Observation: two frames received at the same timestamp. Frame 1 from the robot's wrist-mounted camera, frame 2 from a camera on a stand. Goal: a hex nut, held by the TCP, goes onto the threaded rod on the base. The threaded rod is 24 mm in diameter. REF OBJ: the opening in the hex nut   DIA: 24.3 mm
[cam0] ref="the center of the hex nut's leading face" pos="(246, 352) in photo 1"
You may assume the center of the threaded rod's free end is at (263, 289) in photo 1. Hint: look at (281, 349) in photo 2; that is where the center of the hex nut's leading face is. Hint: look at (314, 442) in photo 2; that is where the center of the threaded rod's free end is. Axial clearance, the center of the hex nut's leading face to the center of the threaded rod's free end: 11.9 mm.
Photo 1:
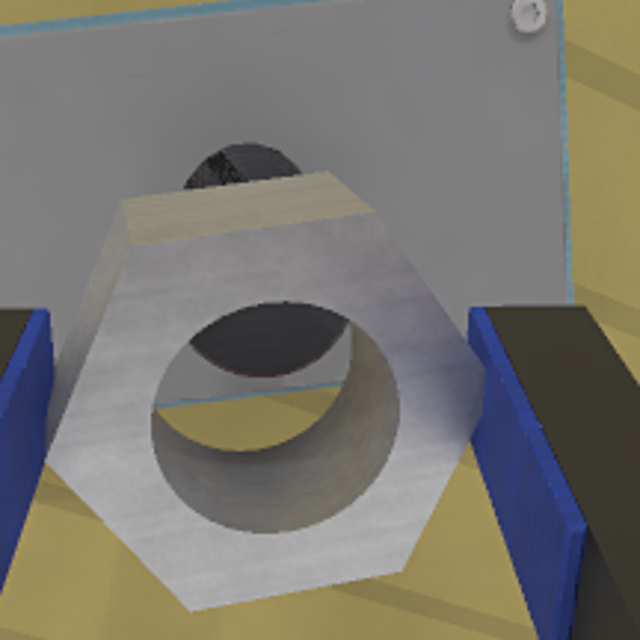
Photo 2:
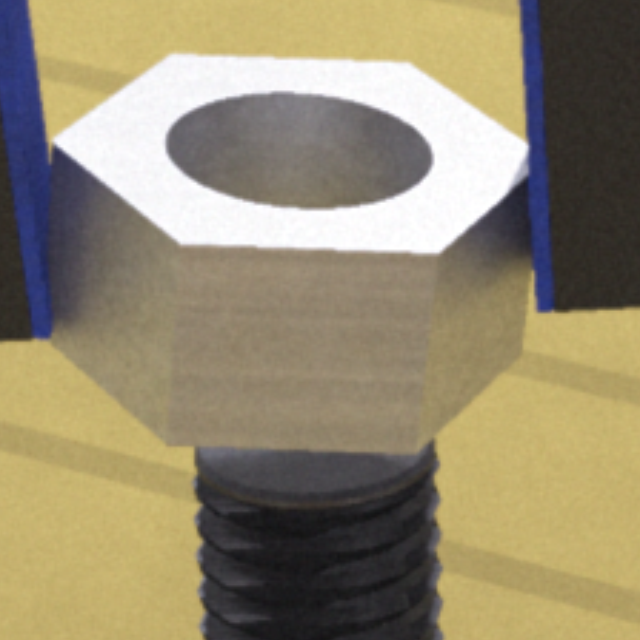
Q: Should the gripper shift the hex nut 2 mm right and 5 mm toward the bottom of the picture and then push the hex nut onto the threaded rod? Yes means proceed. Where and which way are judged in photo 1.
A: No. That move goes the wrong way. Tilt the hex nut's rear end 6.7 degrees left and 3.9 degrees toward the top of the picture, pivoting on its leading end. Move the hex nut 2 mm right and 5 mm toward the top of the picture. Then guide it straight on.
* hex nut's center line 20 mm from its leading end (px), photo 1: (277, 420)
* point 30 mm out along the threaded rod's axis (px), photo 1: (276, 356)
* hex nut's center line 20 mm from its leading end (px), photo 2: (298, 153)
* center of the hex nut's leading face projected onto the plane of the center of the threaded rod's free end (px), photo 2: (286, 464)
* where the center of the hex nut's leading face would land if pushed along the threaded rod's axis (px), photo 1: (244, 326)
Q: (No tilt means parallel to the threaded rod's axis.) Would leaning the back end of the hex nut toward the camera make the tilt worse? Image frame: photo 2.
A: Yes
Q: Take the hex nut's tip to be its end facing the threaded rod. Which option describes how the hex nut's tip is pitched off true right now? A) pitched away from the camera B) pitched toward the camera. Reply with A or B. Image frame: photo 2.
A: A
